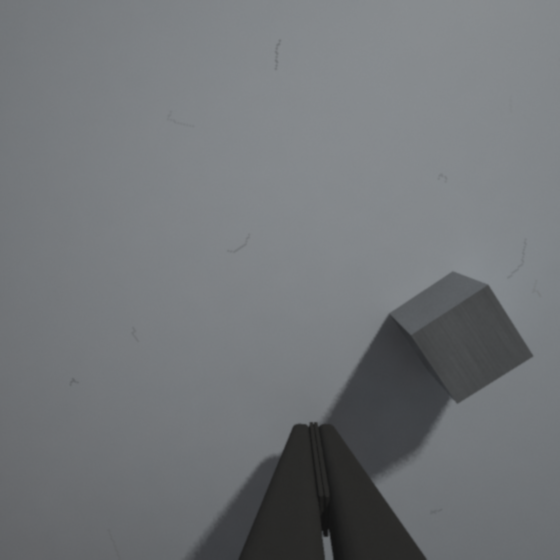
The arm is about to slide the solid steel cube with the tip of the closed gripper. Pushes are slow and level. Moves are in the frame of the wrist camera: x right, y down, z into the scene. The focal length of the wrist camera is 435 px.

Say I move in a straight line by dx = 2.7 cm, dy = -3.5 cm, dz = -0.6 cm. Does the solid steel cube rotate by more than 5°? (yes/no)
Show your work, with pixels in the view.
The push goes from (312, 438) to (410, 320).
In the view, it goes mostly up.
The center of mass is at (454, 332). Projected to the push's height, it's at (450, 330).
The push's line passes left of the center of mass.
Pushing up, left of the center of mass, turns it clockwise.
Answer: yes
